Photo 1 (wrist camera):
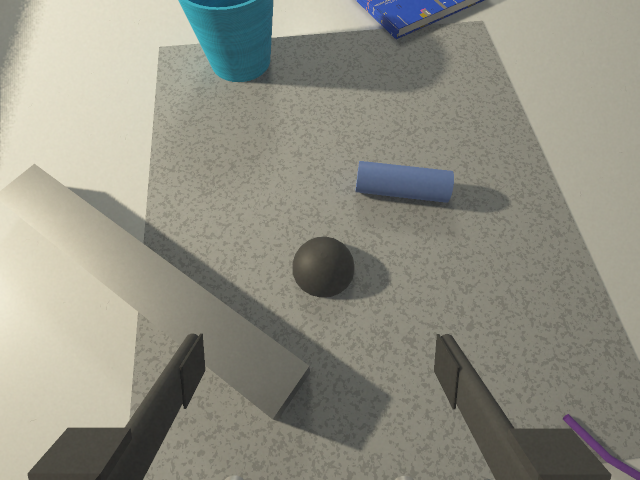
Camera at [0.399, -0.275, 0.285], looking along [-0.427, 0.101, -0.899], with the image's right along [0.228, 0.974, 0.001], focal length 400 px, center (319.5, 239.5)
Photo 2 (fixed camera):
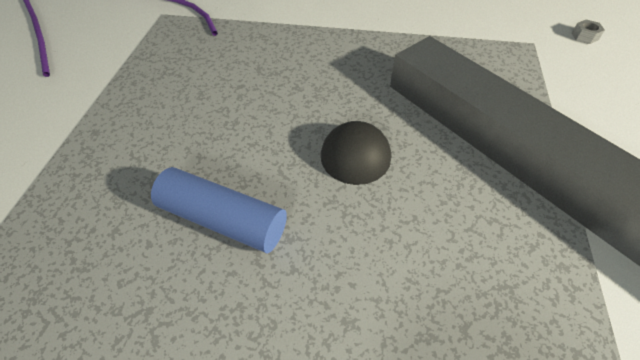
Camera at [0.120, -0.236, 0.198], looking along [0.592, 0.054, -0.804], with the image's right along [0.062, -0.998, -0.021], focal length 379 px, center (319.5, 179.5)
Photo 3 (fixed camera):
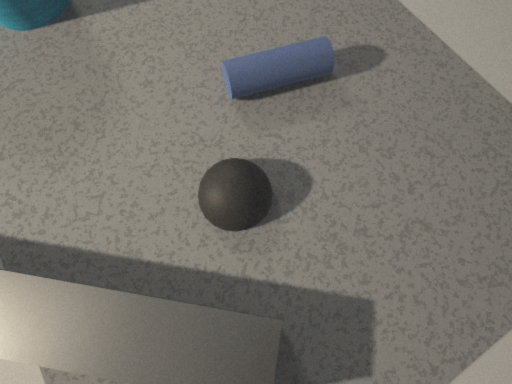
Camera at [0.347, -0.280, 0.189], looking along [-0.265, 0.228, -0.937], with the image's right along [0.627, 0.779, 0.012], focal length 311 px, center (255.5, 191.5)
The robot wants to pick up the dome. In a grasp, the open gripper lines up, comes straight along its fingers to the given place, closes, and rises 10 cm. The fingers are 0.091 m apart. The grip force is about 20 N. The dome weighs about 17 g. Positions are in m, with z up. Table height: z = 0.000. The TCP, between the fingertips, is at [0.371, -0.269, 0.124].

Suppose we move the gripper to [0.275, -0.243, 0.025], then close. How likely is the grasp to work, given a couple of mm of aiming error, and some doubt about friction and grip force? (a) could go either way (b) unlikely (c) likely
b

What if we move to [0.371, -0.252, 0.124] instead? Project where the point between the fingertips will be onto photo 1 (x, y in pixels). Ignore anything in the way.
[360, 342]

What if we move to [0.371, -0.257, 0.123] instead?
[347, 346]

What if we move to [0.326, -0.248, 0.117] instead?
[340, 249]

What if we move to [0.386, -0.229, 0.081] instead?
[406, 380]

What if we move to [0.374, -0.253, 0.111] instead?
[357, 357]

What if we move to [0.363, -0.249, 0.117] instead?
[361, 325]

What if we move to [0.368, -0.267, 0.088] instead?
[321, 359]
